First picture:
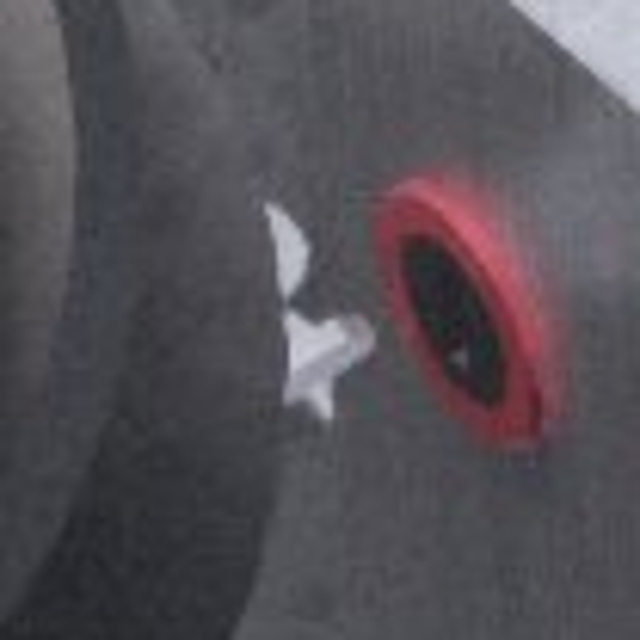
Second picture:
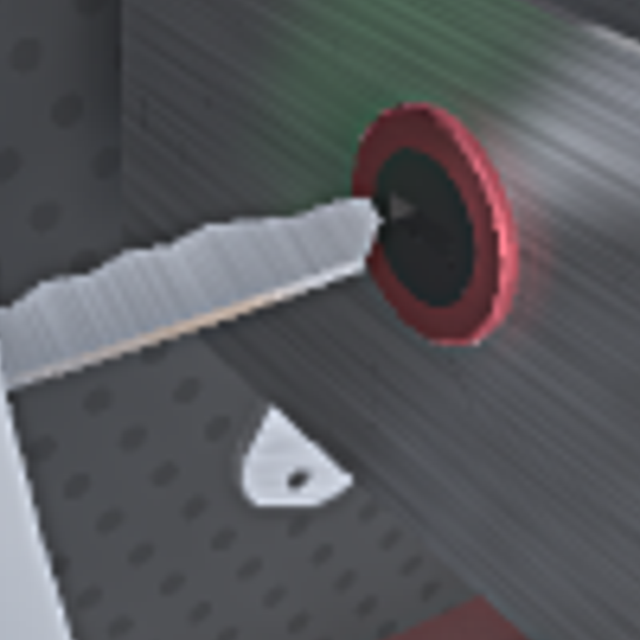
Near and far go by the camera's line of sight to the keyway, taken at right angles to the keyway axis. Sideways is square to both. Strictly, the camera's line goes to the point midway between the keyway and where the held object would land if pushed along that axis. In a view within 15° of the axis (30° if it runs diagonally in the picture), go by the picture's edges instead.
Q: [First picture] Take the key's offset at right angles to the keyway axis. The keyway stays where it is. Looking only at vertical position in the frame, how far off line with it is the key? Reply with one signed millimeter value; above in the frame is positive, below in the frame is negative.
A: +2 mm
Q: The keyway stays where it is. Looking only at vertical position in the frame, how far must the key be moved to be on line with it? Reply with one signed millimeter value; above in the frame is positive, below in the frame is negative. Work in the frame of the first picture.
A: -2 mm
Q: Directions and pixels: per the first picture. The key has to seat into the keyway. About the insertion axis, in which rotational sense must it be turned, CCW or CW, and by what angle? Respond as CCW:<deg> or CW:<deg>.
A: CCW:25
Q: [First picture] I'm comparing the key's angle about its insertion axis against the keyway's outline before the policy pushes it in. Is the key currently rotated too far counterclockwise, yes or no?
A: No.
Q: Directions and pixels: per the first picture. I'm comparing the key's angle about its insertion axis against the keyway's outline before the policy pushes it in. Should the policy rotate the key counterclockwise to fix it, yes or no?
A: Yes.
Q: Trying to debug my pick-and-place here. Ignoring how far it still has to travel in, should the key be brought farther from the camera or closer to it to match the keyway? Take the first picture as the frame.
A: Closer
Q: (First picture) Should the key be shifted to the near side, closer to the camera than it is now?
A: Yes
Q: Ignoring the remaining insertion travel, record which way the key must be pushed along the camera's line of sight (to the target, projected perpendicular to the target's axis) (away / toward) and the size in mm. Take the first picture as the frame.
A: Toward, 2 mm
